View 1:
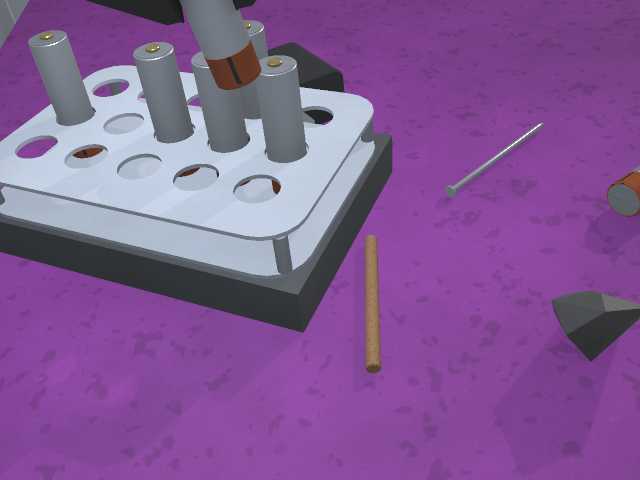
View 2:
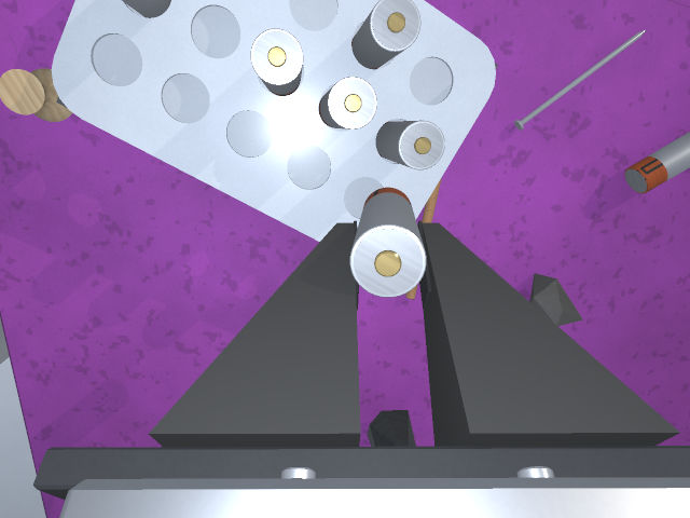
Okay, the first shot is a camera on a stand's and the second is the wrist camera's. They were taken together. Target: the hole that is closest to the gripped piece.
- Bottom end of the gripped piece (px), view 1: (239, 77)
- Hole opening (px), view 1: (257, 188)
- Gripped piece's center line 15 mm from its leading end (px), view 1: (220, 31)
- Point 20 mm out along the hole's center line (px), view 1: (247, 137)
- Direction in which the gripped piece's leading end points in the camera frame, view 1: [0.28, 0.71, 0.65]
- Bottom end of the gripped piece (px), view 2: (387, 211)
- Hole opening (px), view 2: (364, 198)
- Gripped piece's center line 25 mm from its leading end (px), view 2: (387, 231)
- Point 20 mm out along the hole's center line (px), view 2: (373, 207)
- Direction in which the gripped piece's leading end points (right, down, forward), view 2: [0.09, -0.29, 0.95]
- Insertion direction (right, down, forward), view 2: [-0.11, -0.29, 0.95]
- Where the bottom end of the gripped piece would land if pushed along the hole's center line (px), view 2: (366, 192)
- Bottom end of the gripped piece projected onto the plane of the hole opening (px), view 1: (258, 184)
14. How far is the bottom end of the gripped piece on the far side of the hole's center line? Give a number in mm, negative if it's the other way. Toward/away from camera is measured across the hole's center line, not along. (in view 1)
2.4
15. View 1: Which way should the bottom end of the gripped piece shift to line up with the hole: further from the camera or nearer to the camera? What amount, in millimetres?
Nearer, 2.4 mm
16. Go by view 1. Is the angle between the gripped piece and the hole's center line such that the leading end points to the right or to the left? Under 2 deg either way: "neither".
Right
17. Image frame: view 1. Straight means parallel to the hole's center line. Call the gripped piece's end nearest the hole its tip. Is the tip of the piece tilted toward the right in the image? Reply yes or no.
yes
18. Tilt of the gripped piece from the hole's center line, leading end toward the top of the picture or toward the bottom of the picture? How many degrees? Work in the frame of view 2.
0 deg
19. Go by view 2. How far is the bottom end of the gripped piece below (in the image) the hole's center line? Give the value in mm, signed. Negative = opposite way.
-2.4
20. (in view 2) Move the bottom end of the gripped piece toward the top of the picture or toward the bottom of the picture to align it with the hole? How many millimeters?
Down, 2.4 mm
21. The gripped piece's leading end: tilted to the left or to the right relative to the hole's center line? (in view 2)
Right
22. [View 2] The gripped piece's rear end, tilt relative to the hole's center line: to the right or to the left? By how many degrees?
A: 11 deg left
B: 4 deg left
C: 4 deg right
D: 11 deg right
A
